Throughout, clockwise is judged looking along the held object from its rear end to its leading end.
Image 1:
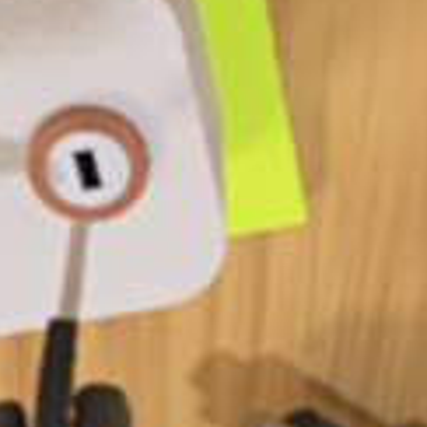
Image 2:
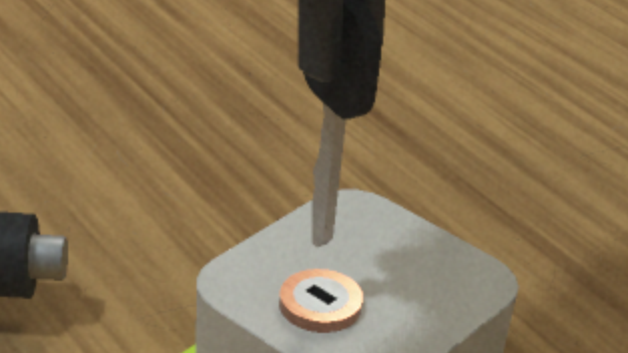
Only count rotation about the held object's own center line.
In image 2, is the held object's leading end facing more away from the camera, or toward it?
away

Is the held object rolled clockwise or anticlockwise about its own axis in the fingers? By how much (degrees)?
clockwise, 18.1°

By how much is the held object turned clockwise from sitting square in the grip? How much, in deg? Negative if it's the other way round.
+18.1
